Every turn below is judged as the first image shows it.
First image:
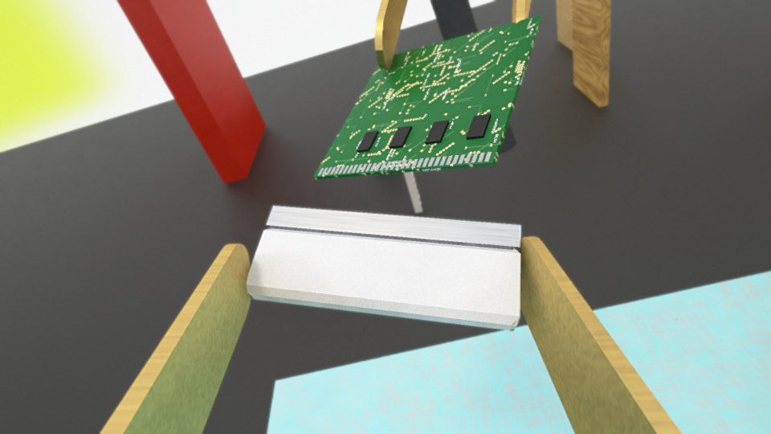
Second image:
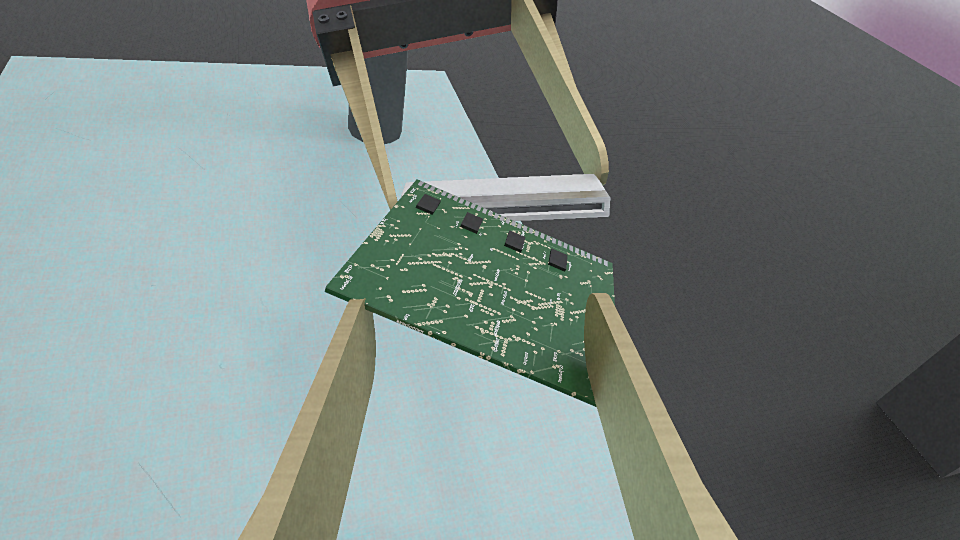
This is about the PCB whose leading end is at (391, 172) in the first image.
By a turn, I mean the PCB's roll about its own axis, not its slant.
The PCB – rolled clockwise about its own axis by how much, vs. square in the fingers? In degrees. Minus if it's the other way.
-22.0
